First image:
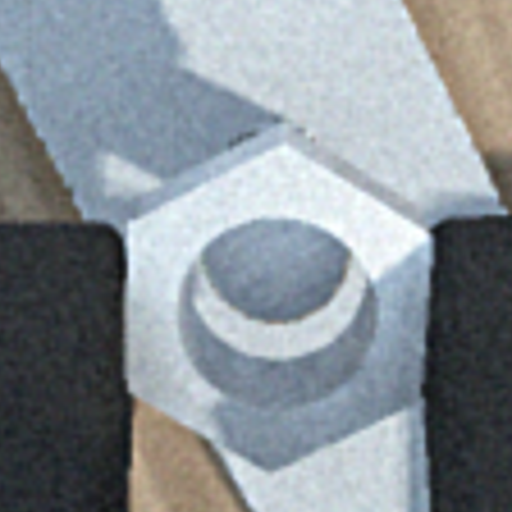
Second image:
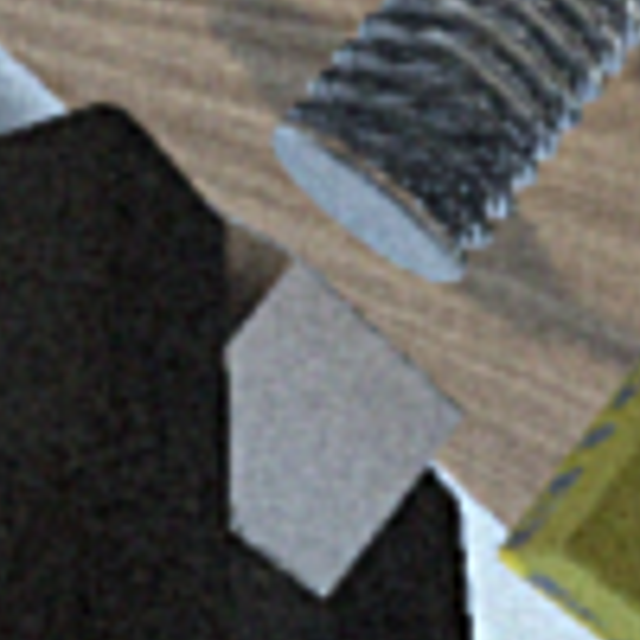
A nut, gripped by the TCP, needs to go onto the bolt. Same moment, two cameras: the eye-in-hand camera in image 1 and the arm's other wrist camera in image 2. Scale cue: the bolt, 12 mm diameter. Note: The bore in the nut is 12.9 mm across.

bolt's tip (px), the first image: (276, 253)
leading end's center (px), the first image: (277, 274)
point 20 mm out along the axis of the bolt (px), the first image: (277, 331)
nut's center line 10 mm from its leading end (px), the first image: (276, 314)
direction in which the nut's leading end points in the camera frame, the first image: [-0.03, -0.19, 0.98]
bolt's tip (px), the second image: (360, 210)
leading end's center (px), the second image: (293, 300)
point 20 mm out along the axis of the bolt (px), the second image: (99, 535)
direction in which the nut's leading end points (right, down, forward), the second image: [0.62, -0.77, 0.16]
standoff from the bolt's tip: 5.5 mm
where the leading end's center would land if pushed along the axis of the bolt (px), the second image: (363, 212)
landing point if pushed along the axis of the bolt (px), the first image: (276, 255)
